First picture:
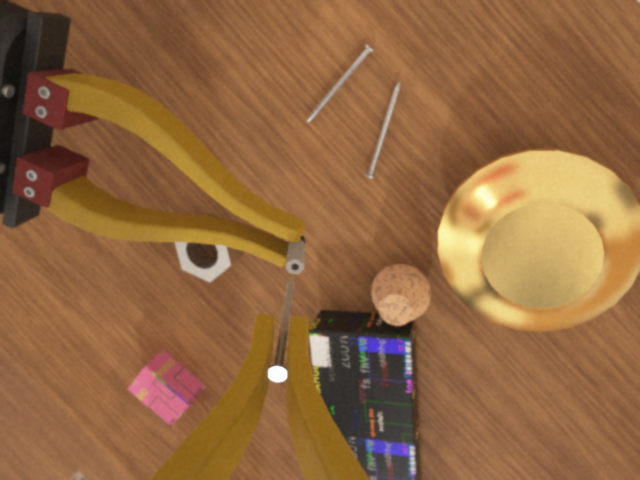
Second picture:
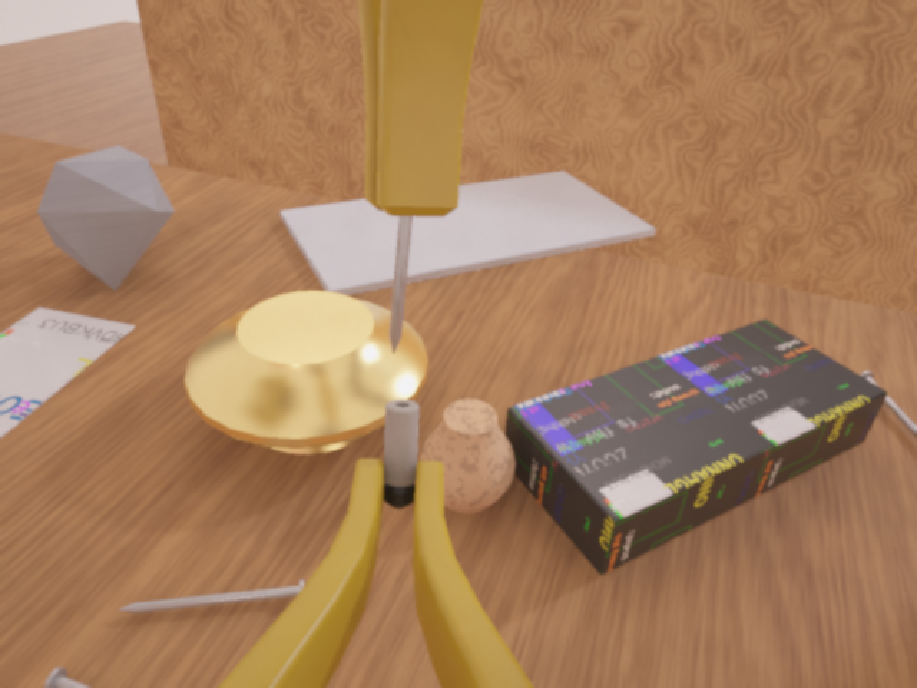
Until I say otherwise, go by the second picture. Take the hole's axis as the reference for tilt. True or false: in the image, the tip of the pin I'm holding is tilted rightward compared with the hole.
False
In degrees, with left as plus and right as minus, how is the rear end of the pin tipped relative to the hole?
-3°
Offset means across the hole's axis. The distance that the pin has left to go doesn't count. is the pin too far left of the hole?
yes
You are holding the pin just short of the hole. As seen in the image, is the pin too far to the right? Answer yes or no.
No
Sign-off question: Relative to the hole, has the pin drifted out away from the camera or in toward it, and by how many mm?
In toward the camera, 1.5 mm
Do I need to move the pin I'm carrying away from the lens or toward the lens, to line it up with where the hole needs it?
I need to move it away from the lens.
